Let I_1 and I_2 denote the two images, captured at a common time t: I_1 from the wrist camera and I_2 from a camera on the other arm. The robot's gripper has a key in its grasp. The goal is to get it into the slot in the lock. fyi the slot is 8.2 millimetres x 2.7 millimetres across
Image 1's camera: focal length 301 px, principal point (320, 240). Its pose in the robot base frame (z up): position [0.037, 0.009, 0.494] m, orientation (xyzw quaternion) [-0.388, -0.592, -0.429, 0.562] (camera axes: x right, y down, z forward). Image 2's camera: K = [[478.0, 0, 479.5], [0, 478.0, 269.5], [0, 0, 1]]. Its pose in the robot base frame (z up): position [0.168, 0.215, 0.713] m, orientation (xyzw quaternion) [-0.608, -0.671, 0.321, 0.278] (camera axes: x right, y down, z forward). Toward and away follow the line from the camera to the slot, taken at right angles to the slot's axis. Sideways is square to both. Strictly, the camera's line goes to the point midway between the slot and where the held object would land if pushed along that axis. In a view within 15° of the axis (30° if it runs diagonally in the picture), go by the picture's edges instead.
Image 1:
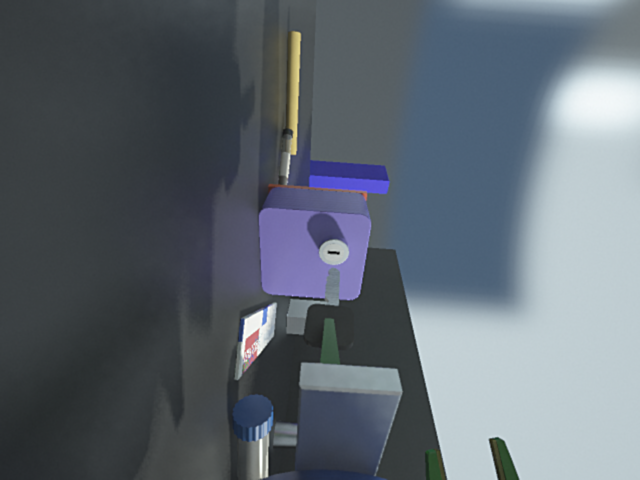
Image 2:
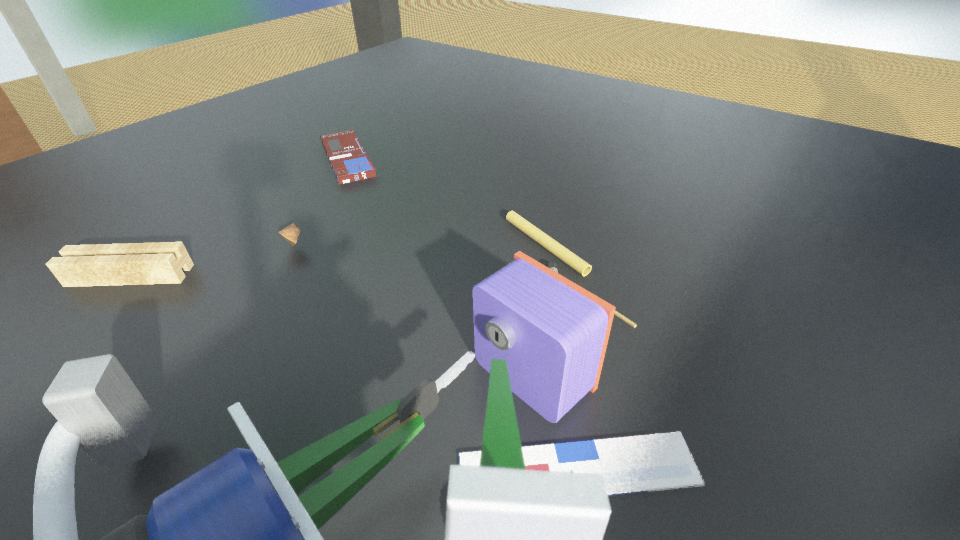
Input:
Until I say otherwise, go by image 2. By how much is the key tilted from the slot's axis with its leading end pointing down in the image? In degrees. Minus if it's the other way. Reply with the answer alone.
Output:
-6
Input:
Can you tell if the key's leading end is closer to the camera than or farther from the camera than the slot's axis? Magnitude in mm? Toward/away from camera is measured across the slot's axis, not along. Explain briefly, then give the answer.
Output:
Image 2: leading end at (473, 354), slot at (496, 336)
Image 1: leading end at (333, 269), slot at (333, 252)
Let g be the gap along the axis, d the offset away from image 2's camera, and s the offset downward in image 2
s ≈ 0.0 mm
In image 2 it looks 16.5 mm out along the axis: 0.88 g + 0.48 d = 16.5
In image 1 it looks 10.1 mm out along the axis: 0.54 g - 0.51 d + 0.67 s = 10.1
Solving: g = 18.7 mm, d = 0.0 mm
So: 0.0 mm
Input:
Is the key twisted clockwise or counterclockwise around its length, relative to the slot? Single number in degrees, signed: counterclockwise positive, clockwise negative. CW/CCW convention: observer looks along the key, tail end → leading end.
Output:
0
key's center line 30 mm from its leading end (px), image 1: (330, 306)
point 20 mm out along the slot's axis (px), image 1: (333, 270)
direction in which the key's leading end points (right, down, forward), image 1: [0.09, -0.58, 0.81]
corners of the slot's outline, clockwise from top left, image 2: (495, 330), (498, 332), (498, 342), (495, 340)
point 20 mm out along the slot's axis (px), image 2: (471, 355)
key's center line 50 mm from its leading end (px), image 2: (408, 414)
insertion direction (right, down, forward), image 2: [0.72, -0.45, 0.52]
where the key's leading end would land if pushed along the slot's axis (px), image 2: (496, 336)
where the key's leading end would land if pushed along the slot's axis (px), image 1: (333, 252)
